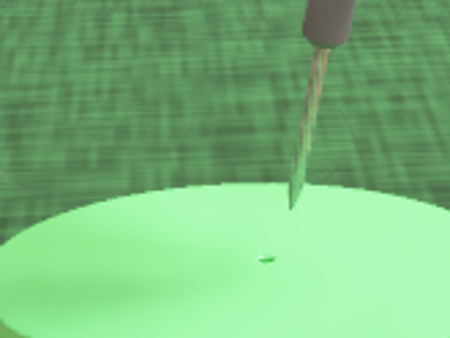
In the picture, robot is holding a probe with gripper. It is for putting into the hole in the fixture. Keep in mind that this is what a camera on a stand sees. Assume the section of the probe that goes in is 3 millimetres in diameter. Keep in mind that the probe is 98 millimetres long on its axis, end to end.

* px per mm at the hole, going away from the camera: 1.6
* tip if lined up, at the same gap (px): (265, 201)
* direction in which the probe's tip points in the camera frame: [-0.12, 0.82, 0.56]
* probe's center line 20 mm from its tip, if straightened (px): (290, 118)
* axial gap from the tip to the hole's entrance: 13 mm
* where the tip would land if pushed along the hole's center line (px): (290, 268)

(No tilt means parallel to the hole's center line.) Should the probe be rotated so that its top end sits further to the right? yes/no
no

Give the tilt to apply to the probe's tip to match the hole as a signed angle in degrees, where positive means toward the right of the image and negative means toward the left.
+10°
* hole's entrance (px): (265, 258)

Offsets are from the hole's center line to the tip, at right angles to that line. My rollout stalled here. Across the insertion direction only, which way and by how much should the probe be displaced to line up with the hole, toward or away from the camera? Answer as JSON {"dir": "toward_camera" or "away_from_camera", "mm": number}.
{"dir": "away_from_camera", "mm": 6}

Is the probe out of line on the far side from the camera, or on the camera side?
On the camera side, 6 mm.
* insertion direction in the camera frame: [0.06, 0.87, 0.49]
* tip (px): (290, 210)
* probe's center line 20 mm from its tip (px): (308, 122)

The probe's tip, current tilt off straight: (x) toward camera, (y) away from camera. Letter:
y

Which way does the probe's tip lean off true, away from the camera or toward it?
Away
